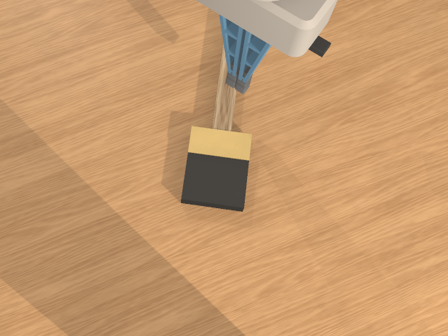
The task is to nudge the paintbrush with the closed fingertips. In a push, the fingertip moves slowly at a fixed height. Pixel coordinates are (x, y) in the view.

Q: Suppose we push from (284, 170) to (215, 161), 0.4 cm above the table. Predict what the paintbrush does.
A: It slides, and turns clockwise by about 20° (seen from above).
